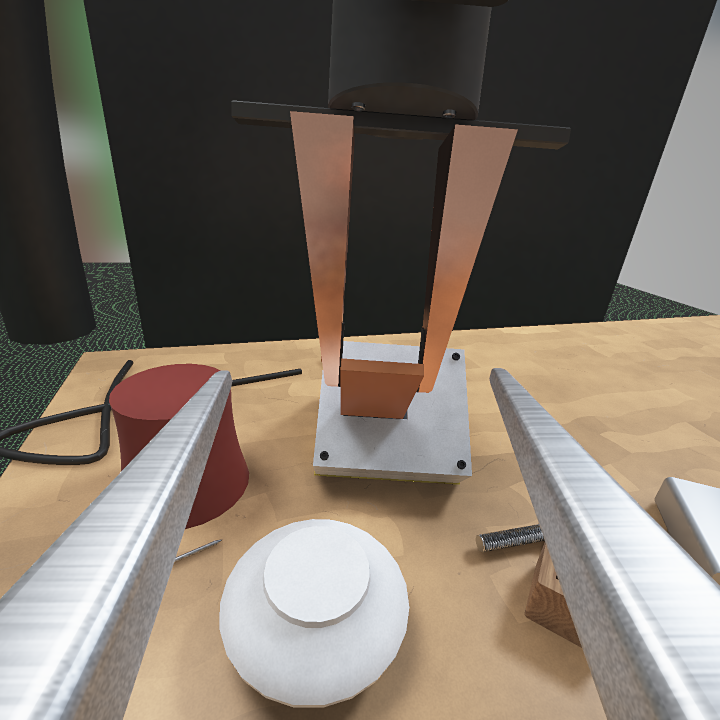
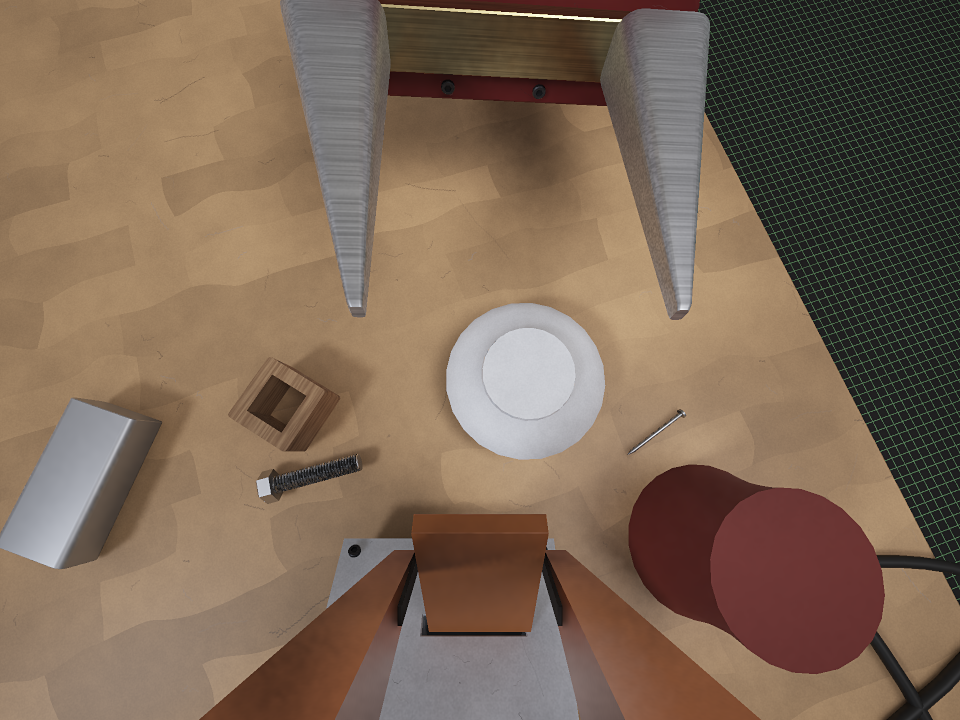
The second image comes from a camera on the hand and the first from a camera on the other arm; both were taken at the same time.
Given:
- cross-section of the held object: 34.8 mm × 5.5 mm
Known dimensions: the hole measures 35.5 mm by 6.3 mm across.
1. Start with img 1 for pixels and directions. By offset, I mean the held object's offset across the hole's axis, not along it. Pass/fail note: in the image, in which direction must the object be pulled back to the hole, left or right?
Right

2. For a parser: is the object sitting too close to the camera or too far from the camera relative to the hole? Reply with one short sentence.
It is too close to the camera.

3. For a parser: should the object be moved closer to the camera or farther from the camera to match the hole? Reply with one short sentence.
It should be moved farther from the camera.

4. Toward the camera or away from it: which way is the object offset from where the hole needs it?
Toward
